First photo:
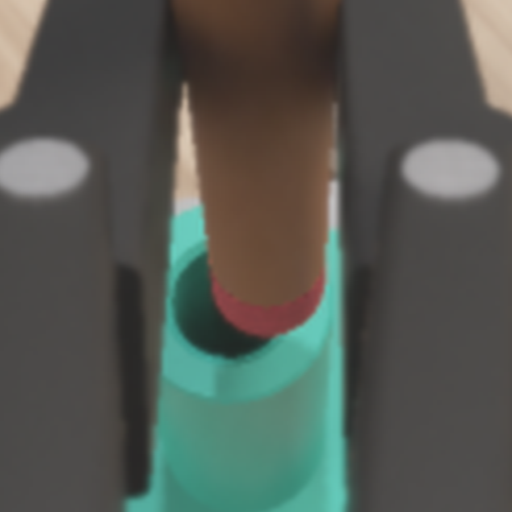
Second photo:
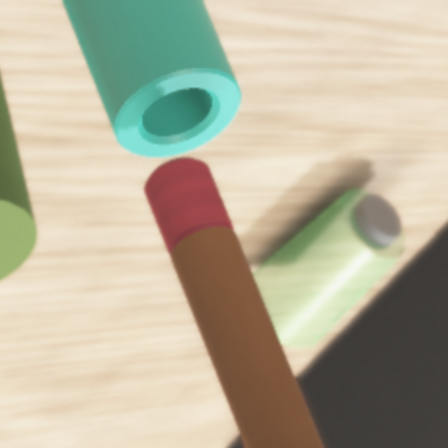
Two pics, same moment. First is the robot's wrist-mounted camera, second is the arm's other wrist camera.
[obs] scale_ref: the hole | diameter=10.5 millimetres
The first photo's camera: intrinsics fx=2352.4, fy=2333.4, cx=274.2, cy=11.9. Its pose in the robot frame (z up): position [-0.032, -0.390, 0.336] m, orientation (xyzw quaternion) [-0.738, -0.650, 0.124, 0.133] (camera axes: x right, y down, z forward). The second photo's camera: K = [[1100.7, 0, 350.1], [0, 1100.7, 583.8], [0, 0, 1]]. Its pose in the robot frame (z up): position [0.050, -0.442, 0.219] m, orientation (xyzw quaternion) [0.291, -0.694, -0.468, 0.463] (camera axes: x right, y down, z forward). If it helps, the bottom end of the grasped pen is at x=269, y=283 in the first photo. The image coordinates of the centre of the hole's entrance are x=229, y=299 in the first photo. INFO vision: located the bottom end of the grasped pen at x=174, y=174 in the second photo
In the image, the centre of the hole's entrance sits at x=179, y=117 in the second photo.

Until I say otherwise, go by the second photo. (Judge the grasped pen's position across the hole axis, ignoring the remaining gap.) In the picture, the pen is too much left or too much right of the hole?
Too much left

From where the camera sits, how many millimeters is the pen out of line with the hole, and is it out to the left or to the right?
4 mm, to the left
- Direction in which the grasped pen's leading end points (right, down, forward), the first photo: [0.01, 0.36, 0.93]
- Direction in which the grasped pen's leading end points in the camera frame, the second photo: [-0.37, -0.92, 0.13]

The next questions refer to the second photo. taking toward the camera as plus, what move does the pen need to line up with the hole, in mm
+1 mm

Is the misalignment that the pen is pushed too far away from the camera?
Yes
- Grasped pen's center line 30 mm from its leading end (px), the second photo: x=251, y=366
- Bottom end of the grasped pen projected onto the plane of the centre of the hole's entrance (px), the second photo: x=156, y=129
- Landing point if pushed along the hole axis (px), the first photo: x=270, y=303
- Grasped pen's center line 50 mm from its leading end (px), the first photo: x=260, y=98
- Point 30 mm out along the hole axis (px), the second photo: x=256, y=307
